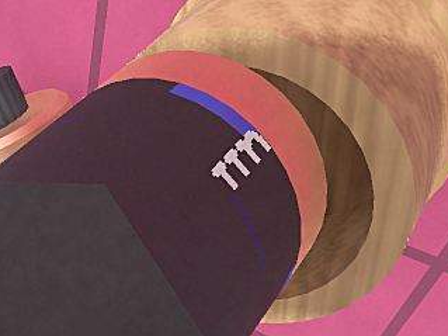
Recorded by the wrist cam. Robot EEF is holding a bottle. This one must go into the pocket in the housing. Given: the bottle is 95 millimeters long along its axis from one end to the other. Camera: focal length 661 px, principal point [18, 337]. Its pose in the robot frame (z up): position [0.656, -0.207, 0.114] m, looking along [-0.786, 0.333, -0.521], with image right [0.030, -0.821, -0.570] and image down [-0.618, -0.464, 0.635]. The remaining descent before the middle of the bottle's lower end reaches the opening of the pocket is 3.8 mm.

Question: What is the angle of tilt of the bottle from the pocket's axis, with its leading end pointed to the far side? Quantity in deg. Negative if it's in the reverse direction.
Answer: -1
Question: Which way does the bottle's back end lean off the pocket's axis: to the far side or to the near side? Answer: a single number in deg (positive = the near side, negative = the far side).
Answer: -1
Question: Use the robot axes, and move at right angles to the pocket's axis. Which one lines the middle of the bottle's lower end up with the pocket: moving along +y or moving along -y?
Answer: -y
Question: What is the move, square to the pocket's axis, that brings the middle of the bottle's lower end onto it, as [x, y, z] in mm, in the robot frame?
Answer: [-4.1, -5.8, 0.0]
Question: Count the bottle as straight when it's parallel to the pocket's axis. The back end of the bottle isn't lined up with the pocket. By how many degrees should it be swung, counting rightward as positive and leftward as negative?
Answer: +2°
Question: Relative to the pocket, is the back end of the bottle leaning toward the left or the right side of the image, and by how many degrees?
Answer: Toward the left side, 2 degrees
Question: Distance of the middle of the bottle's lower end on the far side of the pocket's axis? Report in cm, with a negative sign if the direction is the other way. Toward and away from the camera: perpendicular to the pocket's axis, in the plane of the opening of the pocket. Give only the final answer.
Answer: -0.22
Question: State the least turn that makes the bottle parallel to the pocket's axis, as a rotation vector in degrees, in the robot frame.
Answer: [2, 0, 0]
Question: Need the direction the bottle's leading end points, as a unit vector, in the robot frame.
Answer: [0.00, -0.04, -1.00]
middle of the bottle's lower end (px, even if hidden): [197, 176]
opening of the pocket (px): [229, 195]
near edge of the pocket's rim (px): [315, 95]
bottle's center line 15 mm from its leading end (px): [155, 220]
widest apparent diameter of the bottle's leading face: 237 px
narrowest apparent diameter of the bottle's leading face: 196 px
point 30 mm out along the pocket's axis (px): [154, 293]
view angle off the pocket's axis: 38°
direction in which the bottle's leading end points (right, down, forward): [0.60, -0.62, 0.50]
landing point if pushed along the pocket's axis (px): [206, 165]
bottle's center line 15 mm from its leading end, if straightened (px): [159, 221]
